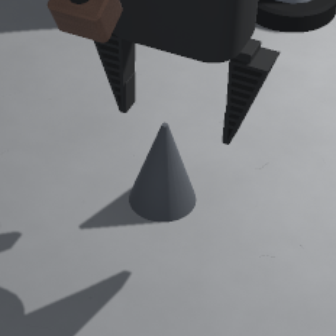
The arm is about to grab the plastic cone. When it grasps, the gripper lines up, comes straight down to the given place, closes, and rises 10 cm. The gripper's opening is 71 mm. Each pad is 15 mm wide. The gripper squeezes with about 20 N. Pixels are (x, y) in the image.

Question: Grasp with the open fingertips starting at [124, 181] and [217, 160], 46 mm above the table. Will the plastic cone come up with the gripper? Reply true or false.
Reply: false
